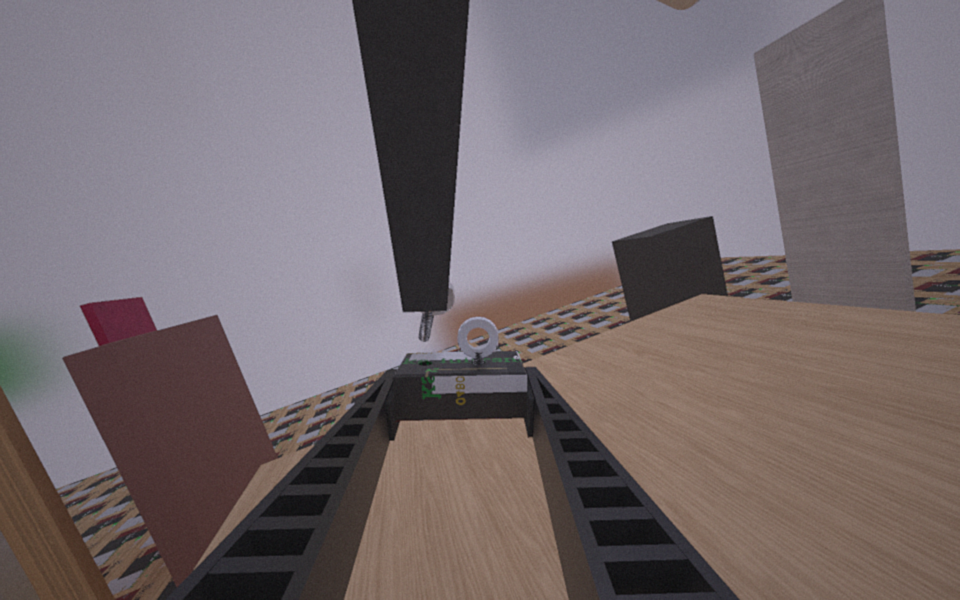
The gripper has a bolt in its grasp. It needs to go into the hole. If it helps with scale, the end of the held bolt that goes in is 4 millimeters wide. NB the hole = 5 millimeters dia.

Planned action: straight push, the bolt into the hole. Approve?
Not yet. Swing the bolt's tail end 8.9° left and 30.6° to the far side, pivoting on its tip. Move the bolt 0.4 cm to the far side. Then slide it straight in.
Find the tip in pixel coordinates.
(423, 337)
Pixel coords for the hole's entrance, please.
(425, 363)
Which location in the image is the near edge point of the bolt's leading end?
(423, 342)
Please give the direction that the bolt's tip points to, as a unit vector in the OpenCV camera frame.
[-0.22, 0.77, 0.60]
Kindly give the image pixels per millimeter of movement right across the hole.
2.9
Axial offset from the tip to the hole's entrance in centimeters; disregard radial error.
1.0 cm
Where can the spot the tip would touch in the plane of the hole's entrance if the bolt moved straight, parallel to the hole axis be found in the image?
(425, 367)
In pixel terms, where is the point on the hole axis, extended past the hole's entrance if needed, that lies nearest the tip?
(424, 335)
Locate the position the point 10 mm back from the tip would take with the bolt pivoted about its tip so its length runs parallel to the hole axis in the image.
(422, 308)
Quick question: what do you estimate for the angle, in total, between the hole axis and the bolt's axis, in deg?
31.7
